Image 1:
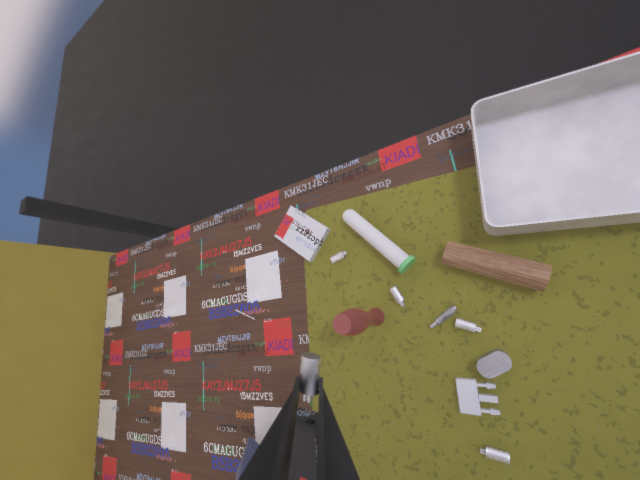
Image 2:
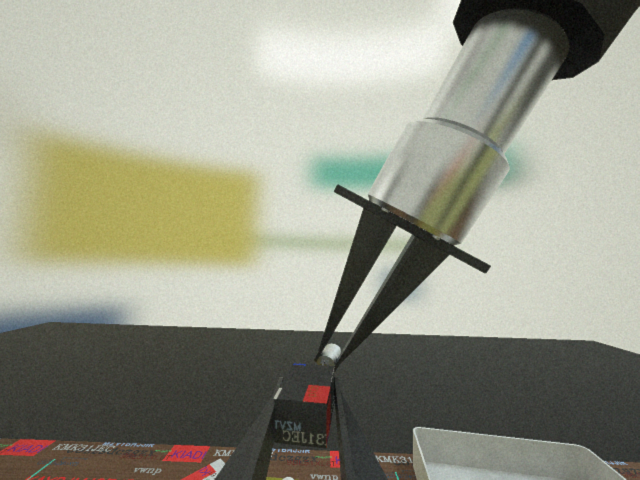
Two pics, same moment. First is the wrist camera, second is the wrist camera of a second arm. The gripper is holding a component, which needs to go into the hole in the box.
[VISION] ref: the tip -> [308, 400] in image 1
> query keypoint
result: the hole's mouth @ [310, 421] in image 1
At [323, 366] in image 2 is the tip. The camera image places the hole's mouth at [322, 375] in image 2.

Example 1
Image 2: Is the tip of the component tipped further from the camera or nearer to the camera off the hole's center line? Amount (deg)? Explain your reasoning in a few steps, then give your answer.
Tip at [323, 366]
20 mm back along its center line: [330, 353]
If it were straight, that would be at [326, 355]
The difference has a component of 2.5 px nearer to the camera
At about 1.28 px/mm, that's 2.5 / 1.28 = 2.0 mm
Its back end leans asin(2.0 / 20) = 6° that way, so its tip points further from the camera
Answer: 6° further
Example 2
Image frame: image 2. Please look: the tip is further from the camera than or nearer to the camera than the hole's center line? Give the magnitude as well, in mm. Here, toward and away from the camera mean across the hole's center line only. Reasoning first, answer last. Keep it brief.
Image 2: tip at [323, 366], hole at [322, 375]
Image 1: tip at [308, 400], hole at [310, 421]
Let g be the gap along the axis, d the offset away from image 2's camera, and s the offset to the right in image 2
s ≈ -1.4 mm
In image 2 it looks 5.1 mm out along the axis: 0.46 g - 0.89 d - 0.01 s = 5.1
In image 1 it looks 11.2 mm out along the axis: 0.9 g + 0.42 d - 0.13 s = 11.2
Solving: g = 12.0 mm, d = 0.5 mm
Answer: 0.5 mm further
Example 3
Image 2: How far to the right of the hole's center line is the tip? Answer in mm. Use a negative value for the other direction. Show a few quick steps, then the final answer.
Tip at [323, 366], hole at [322, 375]
Gap along the axis ≈ 12.0 mm
Pushed straight in, it lands at [320, 375]
Its miss has a component of 2.1 px to the left
Scale that way ≈ 1.55 px/mm
Offset = 2.1 / 1.55 = 1.4 mm
Answer: -1.4
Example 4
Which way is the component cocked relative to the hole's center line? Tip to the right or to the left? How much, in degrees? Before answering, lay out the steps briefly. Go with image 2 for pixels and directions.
Tip at [323, 366]
20 mm back along its center line: [330, 353]
If it were straight, that would be at [326, 355]
The difference has a component of 3.4 px to the right
At about 1.32 px/mm, that's 3.4 / 1.32 = 2.6 mm
Its back end leans asin(2.6 / 20) = 7° that way, so its tip points to the left
Answer: 7° left
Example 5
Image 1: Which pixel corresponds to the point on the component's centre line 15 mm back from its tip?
[309, 376]
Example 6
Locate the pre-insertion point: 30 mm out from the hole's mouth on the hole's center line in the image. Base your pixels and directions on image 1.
[309, 370]
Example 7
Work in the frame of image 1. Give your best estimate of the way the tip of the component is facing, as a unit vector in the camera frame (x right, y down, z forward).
[-0.06, 1.00, 0.00]
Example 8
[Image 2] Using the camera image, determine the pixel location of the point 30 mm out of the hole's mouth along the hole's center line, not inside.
[328, 356]
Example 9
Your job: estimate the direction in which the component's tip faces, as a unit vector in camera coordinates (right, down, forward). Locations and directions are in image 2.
[-0.30, 0.06, -0.95]
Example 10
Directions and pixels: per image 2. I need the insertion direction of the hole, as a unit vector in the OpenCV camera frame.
[-0.15, 0.00, -0.99]
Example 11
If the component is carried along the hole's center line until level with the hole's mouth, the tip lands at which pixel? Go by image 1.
[308, 421]
